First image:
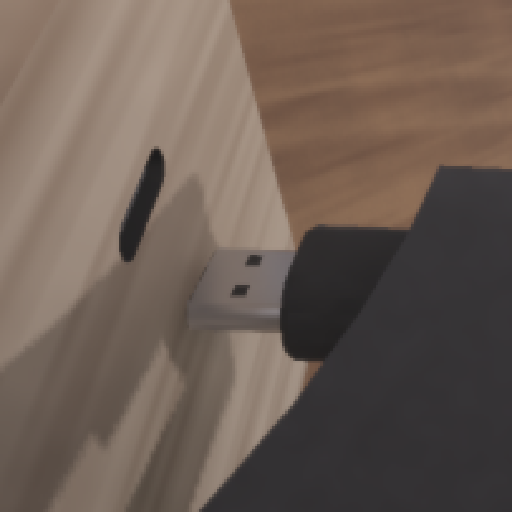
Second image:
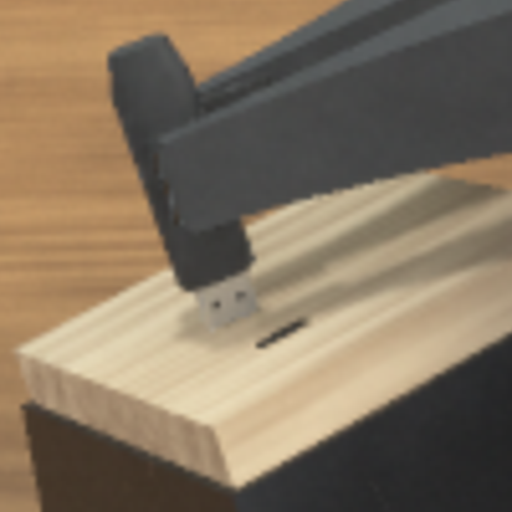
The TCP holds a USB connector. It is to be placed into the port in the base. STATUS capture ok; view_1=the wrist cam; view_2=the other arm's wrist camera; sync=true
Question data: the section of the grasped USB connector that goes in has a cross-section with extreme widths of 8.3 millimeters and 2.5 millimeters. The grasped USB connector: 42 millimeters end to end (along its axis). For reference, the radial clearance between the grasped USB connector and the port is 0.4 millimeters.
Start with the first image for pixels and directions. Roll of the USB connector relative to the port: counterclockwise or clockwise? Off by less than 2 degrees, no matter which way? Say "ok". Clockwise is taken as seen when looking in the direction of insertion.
clockwise
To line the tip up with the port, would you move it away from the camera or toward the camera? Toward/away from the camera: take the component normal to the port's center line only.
toward
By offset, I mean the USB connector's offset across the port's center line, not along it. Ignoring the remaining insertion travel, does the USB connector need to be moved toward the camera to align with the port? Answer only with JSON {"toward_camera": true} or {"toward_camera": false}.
{"toward_camera": true}
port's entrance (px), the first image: (142, 203)
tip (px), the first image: (203, 287)
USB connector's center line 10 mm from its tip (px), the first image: (341, 292)
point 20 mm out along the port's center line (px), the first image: (452, 216)
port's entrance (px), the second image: (283, 333)
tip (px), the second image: (233, 319)
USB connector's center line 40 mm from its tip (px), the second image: (142, 59)
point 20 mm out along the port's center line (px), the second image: (238, 202)
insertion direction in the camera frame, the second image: [0.29, 0.87, 0.39]
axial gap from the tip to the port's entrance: 1 mm
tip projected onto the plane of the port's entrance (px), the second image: (235, 325)
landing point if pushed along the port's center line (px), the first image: (188, 286)
